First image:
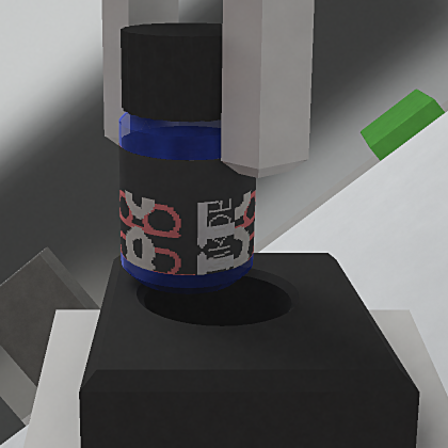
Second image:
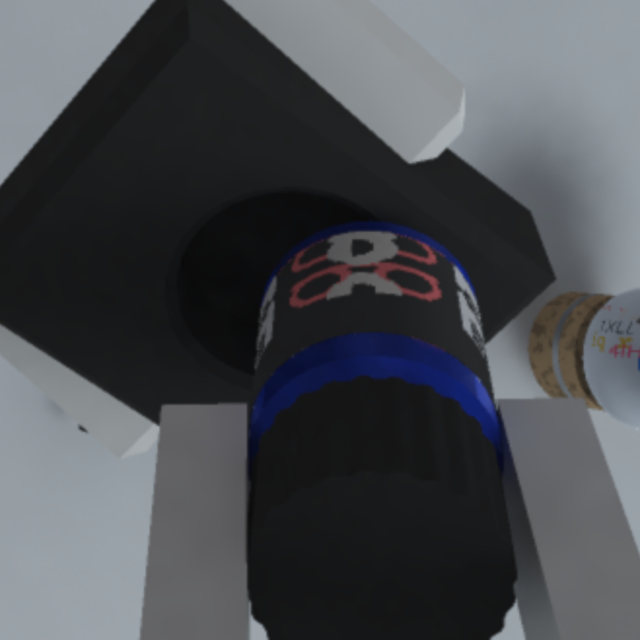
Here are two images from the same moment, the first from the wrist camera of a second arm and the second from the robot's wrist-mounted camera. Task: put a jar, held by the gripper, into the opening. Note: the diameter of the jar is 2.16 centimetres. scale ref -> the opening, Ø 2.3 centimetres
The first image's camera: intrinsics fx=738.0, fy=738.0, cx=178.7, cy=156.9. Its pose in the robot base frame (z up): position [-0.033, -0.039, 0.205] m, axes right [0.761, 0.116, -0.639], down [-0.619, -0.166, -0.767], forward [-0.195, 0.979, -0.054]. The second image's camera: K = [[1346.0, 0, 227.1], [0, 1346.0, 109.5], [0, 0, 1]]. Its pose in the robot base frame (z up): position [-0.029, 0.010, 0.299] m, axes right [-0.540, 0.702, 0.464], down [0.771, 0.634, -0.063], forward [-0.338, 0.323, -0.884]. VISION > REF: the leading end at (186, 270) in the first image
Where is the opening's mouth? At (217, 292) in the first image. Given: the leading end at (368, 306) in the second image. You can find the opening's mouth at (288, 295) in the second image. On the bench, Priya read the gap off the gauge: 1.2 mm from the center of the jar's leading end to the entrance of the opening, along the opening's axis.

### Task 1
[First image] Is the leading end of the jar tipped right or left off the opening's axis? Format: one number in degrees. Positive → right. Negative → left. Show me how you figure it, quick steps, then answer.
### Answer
Leading end at (186, 270)
30 mm back along its center line: (188, 90)
If it were straight, that would be at (187, 88)
The difference has a component of 1.3 px right
At about 6.43 px/mm, that's 1.3 / 6.43 = 0.2 mm
Its rear end leans asin(0.2 / 30) = 0° that way
Answer: 0
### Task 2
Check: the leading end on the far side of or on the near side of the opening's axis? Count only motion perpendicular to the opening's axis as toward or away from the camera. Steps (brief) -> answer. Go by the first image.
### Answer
The first image: leading end at (186, 270), opening at (217, 292)
The second image: leading end at (368, 306), opening at (288, 295)
Let g be the gap along the axis, d the offset away from the first image's camera, and s the offset to the right in the first image
s ≈ -4.9 mm
In the first image it looks 3.4 mm out along the axis: 0.93 g + 0.37 d + 0.01 s = 3.4
In the second image it looks 8.1 mm across the axis (right is positive): 0.72 d - 0.69 s = 8.1
Solving: g = 1.1 mm, d = 6.6 mm
Answer: far side
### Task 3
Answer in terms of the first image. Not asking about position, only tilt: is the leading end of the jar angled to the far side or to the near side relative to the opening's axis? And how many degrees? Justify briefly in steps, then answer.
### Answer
Leading end at (186, 270)
30 mm back along its center line: (188, 90)
If it were straight, that would be at (187, 88)
The difference has a component of 1.5 px to the near side
At about 0.69 px/mm, that's 1.5 / 0.69 = 2.2 mm
Its rear end leans asin(2.2 / 30) = 4° that way, so its leading end points to the far side
Answer: 4° to the far side
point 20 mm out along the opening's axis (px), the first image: (218, 167)
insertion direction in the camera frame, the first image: [0.00, 0.98, 0.20]
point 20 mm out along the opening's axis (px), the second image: (293, 420)
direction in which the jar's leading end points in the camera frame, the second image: [0.08, -0.39, 0.92]
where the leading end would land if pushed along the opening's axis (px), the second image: (367, 300)
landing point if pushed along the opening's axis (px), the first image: (186, 277)
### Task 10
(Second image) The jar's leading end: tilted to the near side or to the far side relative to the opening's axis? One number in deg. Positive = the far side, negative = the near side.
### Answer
3
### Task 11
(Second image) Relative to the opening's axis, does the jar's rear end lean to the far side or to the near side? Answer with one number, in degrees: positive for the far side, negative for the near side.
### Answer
-3
